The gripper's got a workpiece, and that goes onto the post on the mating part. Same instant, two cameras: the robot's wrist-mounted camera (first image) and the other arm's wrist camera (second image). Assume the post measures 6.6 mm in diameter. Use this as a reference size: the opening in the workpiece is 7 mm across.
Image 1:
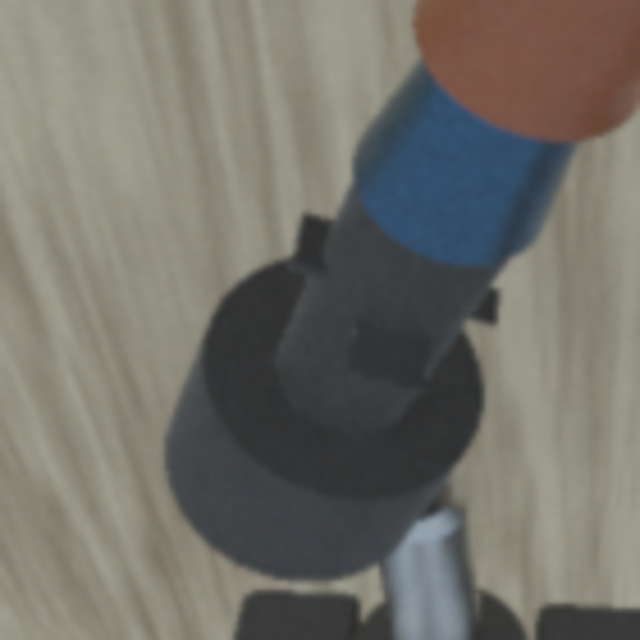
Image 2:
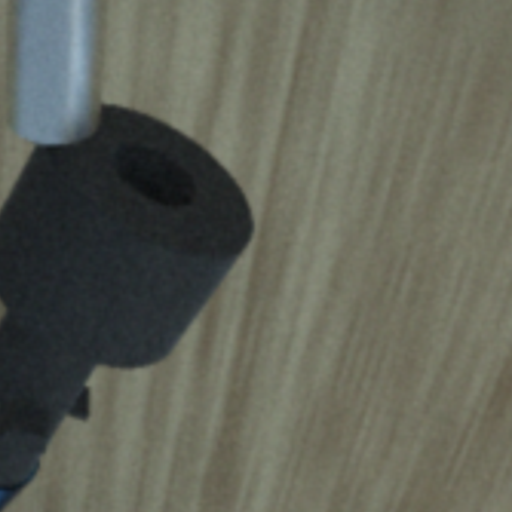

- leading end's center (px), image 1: (295, 465)
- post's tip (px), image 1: (417, 491)
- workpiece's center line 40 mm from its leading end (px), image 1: (511, 80)
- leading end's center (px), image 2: (154, 174)
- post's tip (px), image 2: (51, 128)
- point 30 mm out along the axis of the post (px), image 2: (37, 412)
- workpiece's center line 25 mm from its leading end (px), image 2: (15, 396)
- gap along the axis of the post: 3.2 mm
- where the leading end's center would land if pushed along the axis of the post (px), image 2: (158, 138)
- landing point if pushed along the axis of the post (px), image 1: (301, 492)

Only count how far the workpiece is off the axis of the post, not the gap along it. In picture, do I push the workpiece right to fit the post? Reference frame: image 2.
No

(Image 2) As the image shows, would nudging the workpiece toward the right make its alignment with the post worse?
Yes

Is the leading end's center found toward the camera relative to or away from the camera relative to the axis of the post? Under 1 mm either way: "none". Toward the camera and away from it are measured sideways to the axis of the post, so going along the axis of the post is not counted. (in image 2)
none

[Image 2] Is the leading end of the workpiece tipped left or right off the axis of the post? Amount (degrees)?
right, 22°

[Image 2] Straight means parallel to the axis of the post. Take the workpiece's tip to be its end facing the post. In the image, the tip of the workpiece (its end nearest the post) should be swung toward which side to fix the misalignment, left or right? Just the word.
left

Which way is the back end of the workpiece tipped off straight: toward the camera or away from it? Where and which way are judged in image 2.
The back end is tipped toward the camera.

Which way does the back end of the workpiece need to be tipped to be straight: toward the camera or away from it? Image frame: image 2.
The back end needs to be tipped away from the camera.

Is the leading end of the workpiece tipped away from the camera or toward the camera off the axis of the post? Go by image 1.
away

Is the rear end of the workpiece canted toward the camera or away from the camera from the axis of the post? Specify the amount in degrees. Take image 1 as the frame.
toward, 9°
